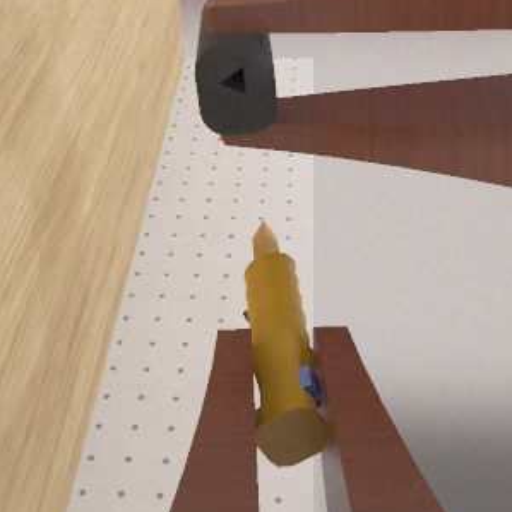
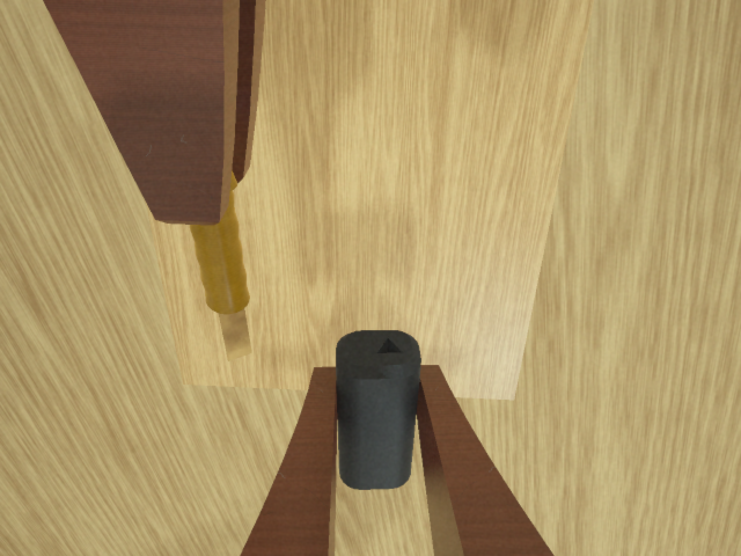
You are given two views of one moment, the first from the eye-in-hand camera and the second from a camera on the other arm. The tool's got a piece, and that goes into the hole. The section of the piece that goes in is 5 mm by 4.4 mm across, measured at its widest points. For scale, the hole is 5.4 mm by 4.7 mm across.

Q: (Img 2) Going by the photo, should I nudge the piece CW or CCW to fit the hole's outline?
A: Nudge it 26° CW.

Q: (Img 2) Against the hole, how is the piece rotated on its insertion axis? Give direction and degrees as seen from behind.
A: Anticlockwise 26°

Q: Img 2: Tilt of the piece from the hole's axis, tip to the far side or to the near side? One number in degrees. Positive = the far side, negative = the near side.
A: 2

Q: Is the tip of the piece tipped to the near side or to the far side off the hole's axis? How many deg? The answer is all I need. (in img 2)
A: 2° to the far side
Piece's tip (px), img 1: [264, 231]
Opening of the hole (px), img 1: [236, 82]
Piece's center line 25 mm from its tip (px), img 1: [274, 304]
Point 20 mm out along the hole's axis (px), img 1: [236, 123]
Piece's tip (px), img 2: [238, 353]
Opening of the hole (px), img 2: [389, 347]
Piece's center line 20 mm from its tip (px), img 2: [223, 276]
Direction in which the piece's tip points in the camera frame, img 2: [-0.03, 0.80, 0.60]
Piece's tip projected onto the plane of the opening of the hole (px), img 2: [238, 357]
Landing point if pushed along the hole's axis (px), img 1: [264, 228]
